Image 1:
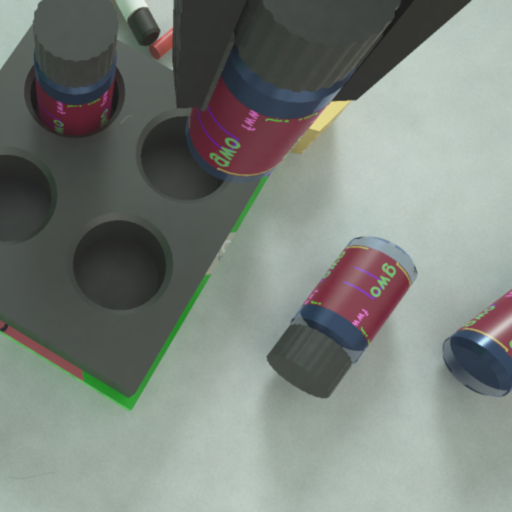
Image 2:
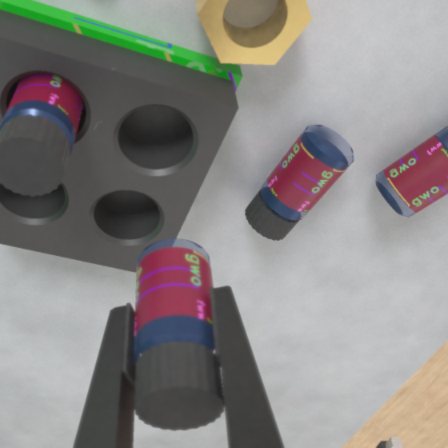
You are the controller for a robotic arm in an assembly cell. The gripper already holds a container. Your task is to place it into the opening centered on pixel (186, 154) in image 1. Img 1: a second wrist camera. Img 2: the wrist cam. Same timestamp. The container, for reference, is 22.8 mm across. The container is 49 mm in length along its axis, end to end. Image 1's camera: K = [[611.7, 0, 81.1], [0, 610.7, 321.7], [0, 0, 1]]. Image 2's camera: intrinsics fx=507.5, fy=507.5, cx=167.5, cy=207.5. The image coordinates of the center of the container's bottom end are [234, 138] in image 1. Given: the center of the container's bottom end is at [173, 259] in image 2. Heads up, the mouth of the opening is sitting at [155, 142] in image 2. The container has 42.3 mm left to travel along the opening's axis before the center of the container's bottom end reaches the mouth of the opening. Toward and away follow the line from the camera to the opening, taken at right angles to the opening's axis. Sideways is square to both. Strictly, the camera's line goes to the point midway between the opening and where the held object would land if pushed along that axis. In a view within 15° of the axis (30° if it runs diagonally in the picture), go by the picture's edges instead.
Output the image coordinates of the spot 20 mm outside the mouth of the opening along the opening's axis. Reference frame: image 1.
[201, 120]
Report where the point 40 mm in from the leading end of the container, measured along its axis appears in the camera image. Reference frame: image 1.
[304, 20]
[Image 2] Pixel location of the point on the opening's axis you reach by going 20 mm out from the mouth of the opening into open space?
[155, 176]
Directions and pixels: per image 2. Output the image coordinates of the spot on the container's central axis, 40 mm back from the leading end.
[178, 376]
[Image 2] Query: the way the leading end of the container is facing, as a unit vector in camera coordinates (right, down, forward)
[-0.02, -0.66, 0.75]
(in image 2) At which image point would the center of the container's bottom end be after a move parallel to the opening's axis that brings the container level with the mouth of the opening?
[171, 176]
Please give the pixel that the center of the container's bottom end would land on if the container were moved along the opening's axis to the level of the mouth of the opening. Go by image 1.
[195, 207]
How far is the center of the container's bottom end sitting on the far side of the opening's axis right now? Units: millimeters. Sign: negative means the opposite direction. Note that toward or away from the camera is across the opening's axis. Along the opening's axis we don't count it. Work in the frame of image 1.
-14
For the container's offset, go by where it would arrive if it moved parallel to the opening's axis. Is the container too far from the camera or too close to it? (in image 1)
Too close to the camera, by 14 mm.
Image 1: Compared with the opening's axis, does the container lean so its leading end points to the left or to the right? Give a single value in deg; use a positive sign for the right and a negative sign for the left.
-1
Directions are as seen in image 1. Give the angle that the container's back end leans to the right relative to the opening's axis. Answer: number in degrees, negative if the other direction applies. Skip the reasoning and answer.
1
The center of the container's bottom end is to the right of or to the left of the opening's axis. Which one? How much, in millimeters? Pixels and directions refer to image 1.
right, 9 mm
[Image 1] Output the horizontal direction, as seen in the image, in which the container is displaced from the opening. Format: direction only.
right
